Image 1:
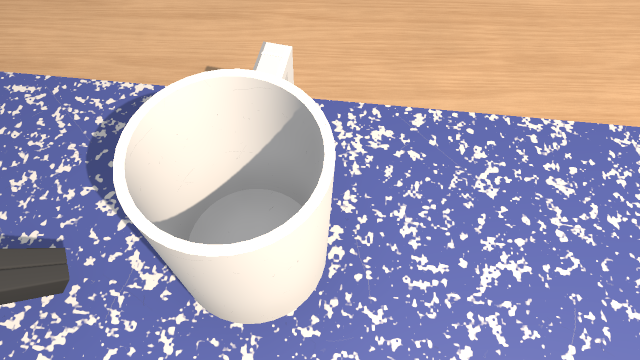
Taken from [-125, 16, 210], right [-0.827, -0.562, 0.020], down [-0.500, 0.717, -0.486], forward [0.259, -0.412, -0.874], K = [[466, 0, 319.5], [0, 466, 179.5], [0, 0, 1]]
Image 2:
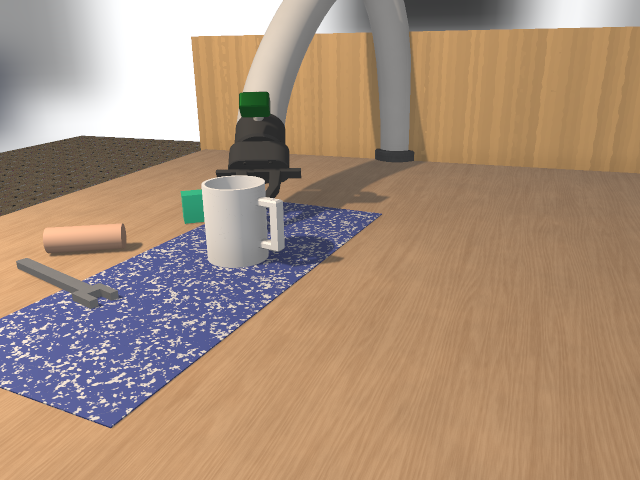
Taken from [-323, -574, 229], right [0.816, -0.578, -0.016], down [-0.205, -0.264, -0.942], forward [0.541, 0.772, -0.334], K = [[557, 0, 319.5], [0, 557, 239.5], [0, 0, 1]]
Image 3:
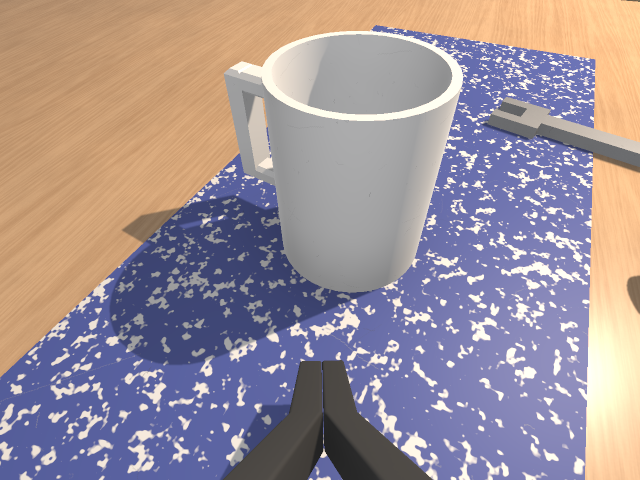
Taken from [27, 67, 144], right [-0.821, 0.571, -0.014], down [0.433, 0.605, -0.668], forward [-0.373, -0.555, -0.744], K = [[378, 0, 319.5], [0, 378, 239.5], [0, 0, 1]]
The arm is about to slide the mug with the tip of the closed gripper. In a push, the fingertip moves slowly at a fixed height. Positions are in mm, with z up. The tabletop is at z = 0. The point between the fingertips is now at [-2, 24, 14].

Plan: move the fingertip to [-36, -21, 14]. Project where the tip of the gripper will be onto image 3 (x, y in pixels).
[327, 254]

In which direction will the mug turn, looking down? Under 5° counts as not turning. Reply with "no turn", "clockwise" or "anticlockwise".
no turn

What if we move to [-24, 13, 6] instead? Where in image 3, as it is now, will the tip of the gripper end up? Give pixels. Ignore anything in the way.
[351, 334]

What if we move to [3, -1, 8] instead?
[275, 340]

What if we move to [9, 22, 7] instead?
[294, 400]

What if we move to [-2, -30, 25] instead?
[245, 259]
